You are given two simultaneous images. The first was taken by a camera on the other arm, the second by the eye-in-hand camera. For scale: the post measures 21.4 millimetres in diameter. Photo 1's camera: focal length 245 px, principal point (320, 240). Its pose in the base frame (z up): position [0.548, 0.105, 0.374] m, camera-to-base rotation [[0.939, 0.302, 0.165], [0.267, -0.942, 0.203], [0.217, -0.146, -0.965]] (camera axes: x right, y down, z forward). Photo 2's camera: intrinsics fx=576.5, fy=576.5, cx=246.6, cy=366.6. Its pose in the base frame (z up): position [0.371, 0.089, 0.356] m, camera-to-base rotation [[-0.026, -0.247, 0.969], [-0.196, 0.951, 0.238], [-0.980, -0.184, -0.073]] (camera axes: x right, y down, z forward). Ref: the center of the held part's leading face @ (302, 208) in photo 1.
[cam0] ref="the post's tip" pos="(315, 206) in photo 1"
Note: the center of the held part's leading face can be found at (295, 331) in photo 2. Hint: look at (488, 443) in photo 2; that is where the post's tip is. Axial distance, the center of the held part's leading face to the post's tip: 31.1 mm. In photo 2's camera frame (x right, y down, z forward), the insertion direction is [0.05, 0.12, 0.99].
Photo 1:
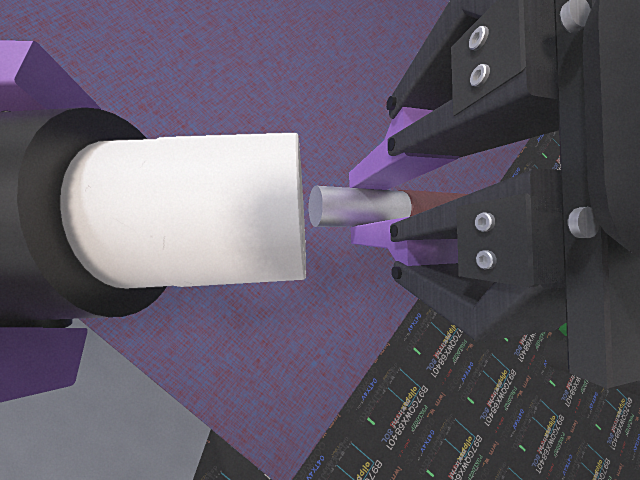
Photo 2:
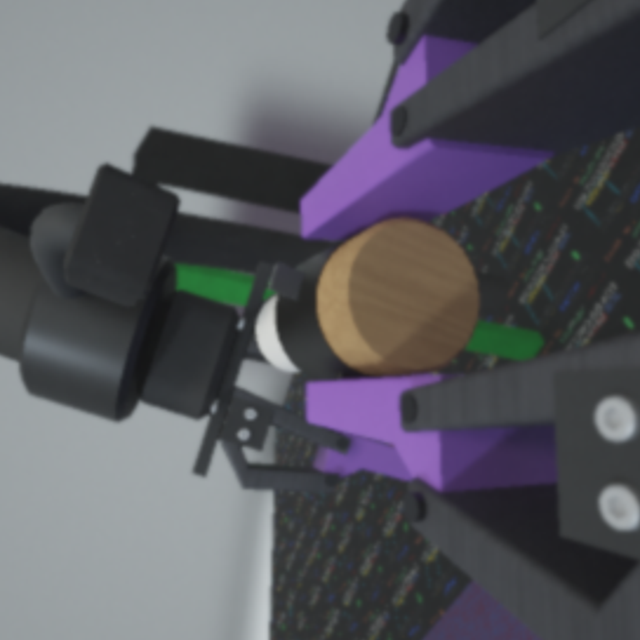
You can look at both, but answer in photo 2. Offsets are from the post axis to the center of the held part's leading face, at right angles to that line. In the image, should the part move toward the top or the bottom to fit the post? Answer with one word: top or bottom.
bottom
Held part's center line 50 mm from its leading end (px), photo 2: (369, 309)
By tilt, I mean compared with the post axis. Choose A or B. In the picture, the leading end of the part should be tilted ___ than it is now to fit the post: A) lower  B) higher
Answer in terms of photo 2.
A
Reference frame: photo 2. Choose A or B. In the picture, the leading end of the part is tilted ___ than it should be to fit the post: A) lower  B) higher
B
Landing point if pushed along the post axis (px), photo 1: (430, 212)
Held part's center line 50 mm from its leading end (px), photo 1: (20, 221)
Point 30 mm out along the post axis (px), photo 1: (256, 204)
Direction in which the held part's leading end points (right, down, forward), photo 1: [1.00, -0.05, 0.04]
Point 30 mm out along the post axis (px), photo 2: (524, 443)
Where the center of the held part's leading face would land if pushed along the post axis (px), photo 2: (292, 346)
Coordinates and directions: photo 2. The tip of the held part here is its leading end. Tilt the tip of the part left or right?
Right
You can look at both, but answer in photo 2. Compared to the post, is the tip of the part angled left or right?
Left.
